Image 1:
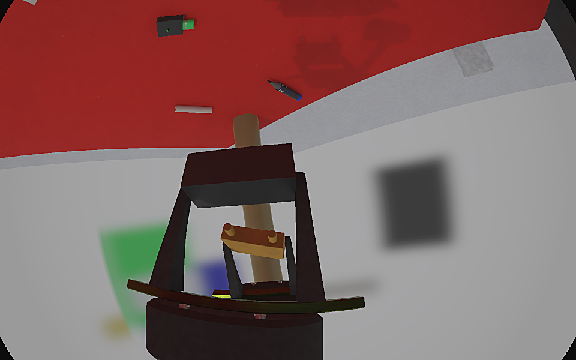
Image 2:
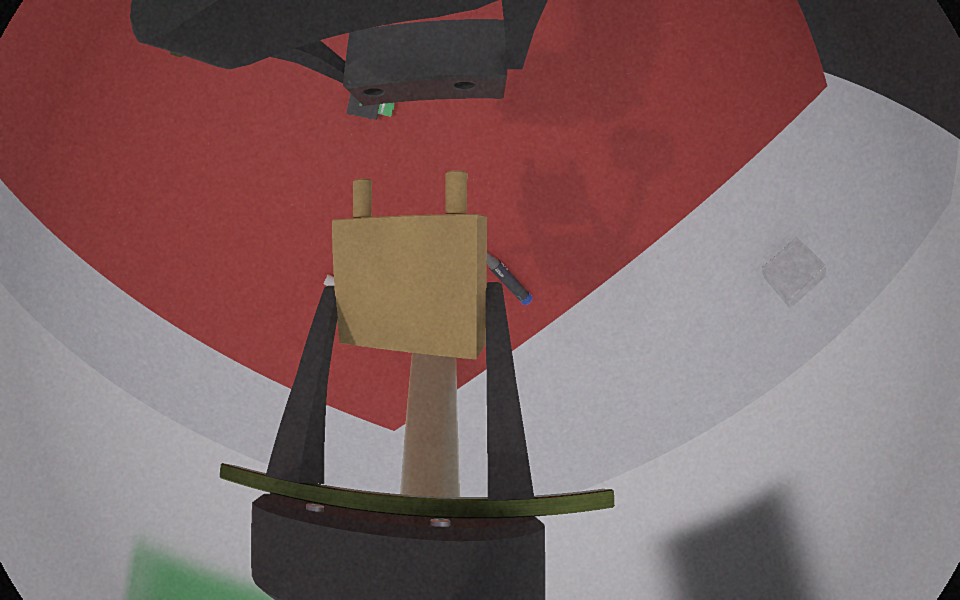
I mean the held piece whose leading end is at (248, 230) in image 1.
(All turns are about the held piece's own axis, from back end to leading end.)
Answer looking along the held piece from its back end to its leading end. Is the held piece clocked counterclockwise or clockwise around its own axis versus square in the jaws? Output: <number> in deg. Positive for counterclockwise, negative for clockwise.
13
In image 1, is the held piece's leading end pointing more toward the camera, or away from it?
Toward
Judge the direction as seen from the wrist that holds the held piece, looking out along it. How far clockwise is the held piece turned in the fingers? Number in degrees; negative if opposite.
-13
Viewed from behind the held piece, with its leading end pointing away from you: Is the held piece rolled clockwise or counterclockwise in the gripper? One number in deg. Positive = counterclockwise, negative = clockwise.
13
